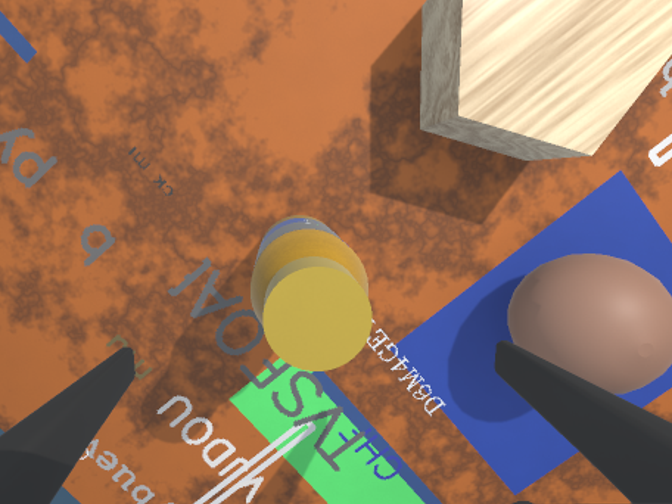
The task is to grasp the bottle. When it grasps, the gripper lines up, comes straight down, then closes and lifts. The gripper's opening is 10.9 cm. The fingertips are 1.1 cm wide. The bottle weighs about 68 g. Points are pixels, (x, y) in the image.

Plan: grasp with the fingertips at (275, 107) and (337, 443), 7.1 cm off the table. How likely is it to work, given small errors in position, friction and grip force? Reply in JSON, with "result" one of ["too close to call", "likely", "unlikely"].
{"result": "likely"}
